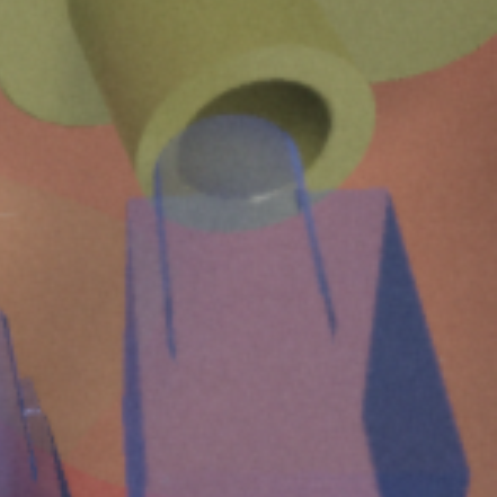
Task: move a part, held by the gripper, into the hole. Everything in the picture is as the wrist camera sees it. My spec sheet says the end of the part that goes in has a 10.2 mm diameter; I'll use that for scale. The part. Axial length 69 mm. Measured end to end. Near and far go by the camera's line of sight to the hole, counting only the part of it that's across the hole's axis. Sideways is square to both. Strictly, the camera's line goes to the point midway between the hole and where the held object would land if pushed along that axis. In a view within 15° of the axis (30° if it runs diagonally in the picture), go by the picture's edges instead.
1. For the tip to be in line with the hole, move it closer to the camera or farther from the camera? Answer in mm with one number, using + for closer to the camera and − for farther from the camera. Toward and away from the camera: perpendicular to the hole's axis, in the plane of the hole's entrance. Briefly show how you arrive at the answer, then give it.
Tip at (225, 171), hole at (254, 143)
Gap along the axis ≈ 5.4 mm
Pushed straight in, it lands at (205, 131)
Its miss has a component of 31.6 px closer to the camera
Scale that way ≈ 9.87 px/mm
Offset = 31.6 / 9.87 = 3.2 mm
=> -3.2
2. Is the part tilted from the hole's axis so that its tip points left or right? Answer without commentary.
Right
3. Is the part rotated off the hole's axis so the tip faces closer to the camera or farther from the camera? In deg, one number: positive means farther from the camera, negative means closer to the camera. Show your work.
Tip at (225, 171)
30 mm back along its center line: (262, 411)
If it were straight, that would be at (362, 449)
The difference has a component of 62.3 px closer to the camera
At about 10.8 px/mm, that's 62.3 / 10.8 = 5.8 mm
Its back end leans asin(5.8 / 30) = 11° that way, so its tip points farther from the camera
=> 11
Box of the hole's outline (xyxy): [178, 81, 332, 201]
